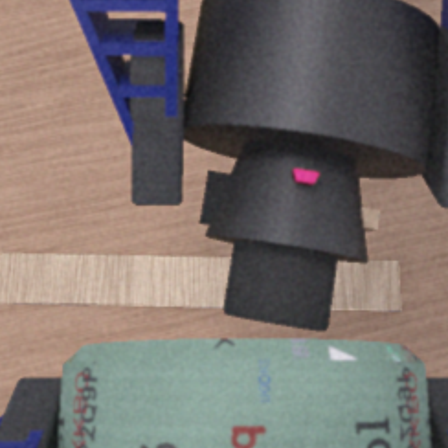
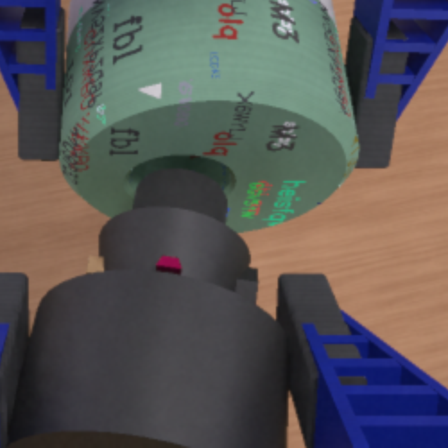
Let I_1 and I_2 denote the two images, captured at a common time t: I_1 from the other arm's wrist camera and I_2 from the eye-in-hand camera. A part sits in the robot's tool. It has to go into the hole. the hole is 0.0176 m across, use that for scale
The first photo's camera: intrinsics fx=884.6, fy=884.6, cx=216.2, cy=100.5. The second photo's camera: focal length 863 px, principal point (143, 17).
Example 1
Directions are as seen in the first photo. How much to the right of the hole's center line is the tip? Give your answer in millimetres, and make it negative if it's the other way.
0.1
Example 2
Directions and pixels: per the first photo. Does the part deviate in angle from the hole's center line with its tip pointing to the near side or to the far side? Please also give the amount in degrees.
far side, 5.8°
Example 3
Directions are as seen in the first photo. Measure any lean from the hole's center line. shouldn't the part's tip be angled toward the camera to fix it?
yes
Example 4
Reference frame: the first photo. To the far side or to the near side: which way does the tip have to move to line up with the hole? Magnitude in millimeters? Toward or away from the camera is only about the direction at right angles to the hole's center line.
far side, 2.4 mm
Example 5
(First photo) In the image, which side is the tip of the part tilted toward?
Left
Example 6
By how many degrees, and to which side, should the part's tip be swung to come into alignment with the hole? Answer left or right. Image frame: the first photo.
9.8 degrees, right
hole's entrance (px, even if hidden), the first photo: (274, 348)
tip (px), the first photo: (274, 322)
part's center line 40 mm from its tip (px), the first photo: (313, 59)
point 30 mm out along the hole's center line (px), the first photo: (270, 150)
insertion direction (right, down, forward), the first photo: [0.00, 0.95, -0.31]
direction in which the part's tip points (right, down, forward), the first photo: [-0.16, 0.97, -0.20]
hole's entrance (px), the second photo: (179, 183)
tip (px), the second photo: (181, 195)
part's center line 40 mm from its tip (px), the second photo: (145, 444)
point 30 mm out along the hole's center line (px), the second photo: (186, 363)
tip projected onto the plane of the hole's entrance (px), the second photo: (181, 176)
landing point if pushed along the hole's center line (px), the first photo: (275, 348)
